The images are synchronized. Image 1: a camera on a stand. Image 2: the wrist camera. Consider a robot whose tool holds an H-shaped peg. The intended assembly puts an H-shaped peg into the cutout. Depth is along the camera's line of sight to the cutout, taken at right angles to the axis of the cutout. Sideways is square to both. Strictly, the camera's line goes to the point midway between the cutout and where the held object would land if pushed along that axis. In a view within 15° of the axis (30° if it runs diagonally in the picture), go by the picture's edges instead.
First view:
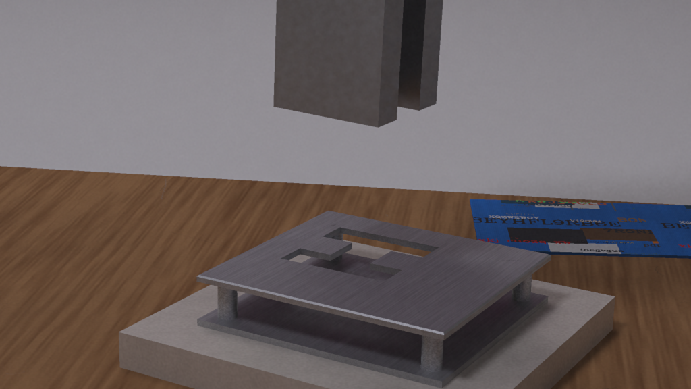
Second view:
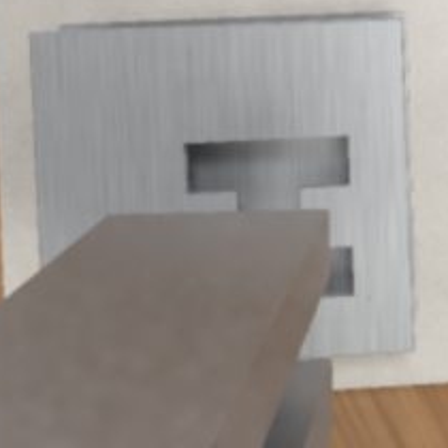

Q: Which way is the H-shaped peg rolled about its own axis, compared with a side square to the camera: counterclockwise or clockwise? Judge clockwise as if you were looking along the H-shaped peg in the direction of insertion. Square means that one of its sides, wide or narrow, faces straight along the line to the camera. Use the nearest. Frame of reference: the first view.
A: Clockwise
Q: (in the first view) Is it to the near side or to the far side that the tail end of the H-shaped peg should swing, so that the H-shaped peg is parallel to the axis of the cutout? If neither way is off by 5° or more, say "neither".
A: neither
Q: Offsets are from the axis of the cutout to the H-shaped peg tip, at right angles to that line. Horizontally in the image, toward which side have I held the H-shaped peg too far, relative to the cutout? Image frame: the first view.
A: The left.
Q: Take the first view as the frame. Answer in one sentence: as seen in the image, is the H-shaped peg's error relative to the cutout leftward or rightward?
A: Its error is leftward.
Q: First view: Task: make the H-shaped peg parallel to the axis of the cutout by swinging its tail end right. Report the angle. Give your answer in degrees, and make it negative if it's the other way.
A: -1
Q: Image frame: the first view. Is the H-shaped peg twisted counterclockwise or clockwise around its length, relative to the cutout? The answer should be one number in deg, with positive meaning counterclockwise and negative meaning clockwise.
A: -1
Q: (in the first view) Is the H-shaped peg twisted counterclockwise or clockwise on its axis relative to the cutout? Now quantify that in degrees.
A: Clockwise, 1°
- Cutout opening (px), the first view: (360, 252)
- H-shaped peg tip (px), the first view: (356, 105)
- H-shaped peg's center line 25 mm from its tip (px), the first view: (360, 8)
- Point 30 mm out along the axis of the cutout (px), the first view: (363, 142)
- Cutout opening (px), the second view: (269, 220)
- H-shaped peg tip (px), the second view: (221, 319)
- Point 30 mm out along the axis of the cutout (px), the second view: (225, 293)
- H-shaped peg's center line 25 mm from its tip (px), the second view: (150, 434)
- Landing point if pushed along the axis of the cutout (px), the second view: (280, 215)
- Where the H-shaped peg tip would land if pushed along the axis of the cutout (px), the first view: (352, 252)
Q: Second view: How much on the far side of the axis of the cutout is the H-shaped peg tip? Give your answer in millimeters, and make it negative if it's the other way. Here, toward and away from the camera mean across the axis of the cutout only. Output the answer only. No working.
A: -2
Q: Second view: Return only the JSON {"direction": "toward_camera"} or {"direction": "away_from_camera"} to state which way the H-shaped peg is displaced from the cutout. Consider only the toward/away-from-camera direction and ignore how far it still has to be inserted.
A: {"direction": "toward_camera"}
